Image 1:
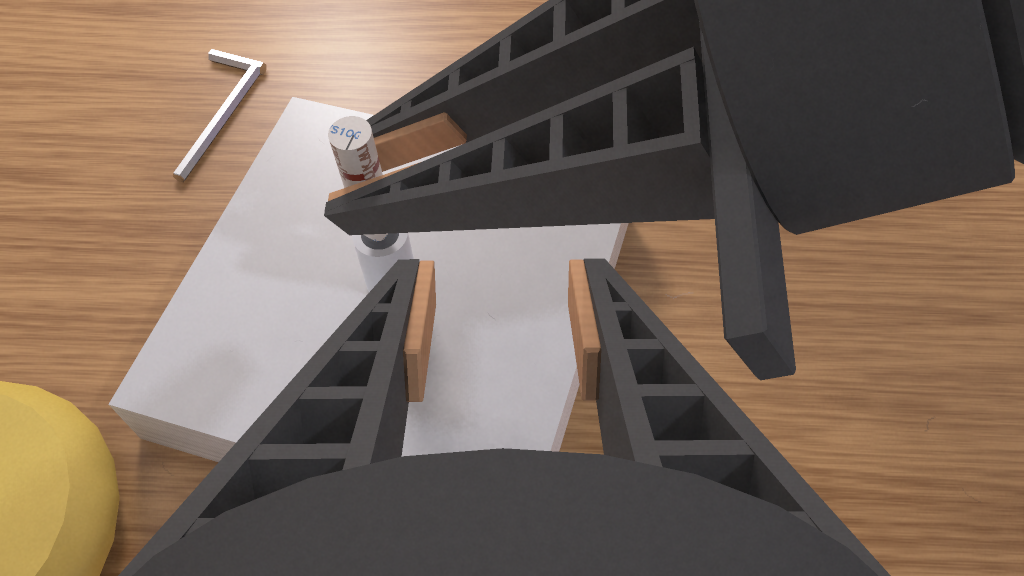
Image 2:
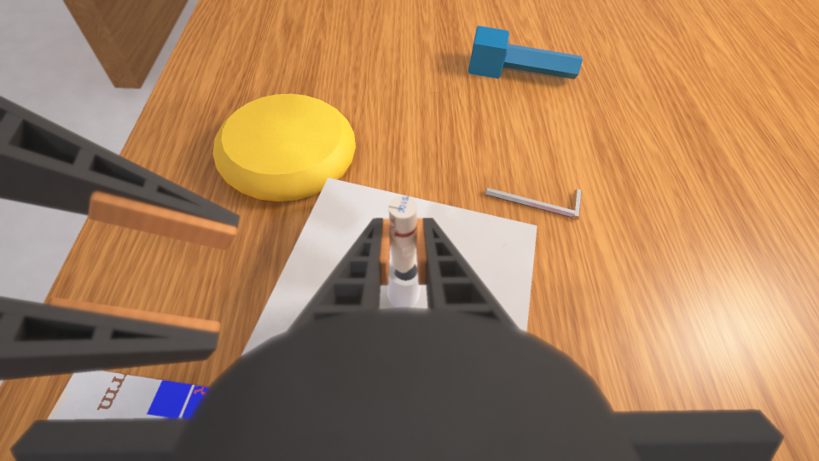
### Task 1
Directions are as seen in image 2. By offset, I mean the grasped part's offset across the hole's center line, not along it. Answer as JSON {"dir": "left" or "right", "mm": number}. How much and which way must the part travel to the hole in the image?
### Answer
{"dir": "right", "mm": 0.9}

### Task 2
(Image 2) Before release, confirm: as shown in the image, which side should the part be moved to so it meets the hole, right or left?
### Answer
Right

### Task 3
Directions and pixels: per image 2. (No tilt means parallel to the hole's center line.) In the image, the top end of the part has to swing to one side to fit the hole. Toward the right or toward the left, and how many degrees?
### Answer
Toward the right, 2.6°

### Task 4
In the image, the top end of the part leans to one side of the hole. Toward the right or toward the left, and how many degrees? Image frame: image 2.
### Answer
Toward the left, 2.6°

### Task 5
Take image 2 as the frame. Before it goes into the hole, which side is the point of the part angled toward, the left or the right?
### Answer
It's angled toward the right.
